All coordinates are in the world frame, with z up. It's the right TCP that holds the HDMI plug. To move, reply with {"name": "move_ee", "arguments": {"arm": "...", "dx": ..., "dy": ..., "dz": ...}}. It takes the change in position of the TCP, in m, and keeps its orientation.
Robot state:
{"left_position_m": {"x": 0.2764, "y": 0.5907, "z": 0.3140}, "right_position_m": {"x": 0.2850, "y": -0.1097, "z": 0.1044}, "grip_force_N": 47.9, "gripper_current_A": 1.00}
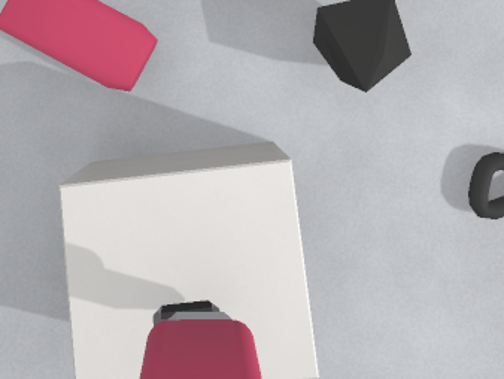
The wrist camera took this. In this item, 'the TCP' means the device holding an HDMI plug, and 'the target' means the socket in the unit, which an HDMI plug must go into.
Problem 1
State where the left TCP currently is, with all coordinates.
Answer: {"x": 0.2764, "y": 0.5907, "z": 0.3140}
